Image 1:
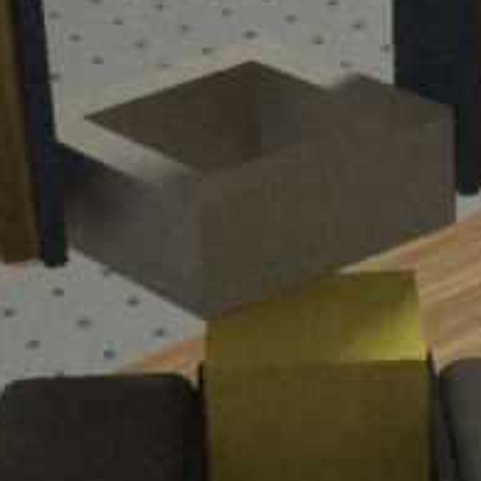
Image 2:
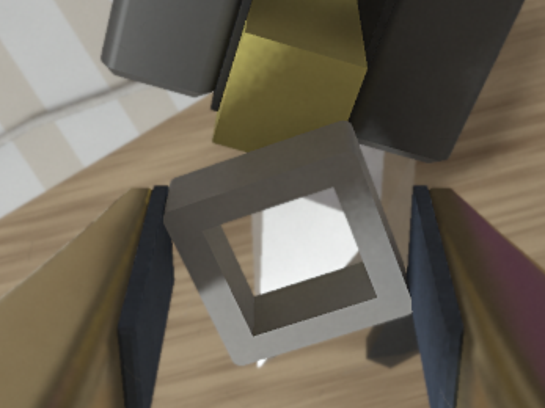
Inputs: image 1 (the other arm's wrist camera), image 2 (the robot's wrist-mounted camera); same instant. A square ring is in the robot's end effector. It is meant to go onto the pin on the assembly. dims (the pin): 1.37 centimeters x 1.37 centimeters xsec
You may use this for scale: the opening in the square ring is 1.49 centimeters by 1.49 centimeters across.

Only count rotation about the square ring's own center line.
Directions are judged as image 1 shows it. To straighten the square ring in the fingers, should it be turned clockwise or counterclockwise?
clockwise
